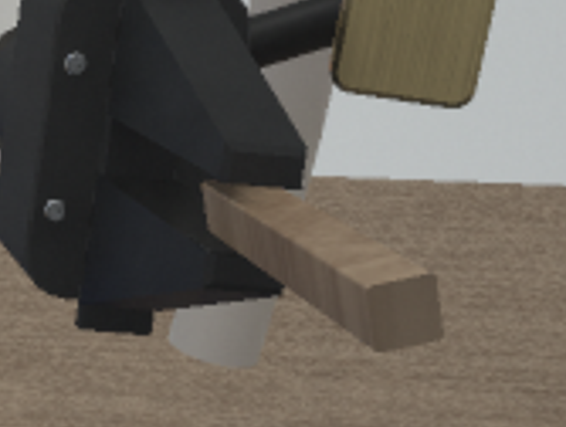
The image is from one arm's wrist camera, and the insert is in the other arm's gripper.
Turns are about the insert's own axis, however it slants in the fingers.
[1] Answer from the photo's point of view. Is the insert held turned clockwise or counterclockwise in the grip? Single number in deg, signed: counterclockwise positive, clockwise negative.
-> +18
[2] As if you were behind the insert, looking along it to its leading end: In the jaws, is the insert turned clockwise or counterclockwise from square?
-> clockwise
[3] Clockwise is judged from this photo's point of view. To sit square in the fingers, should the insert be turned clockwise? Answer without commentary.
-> yes
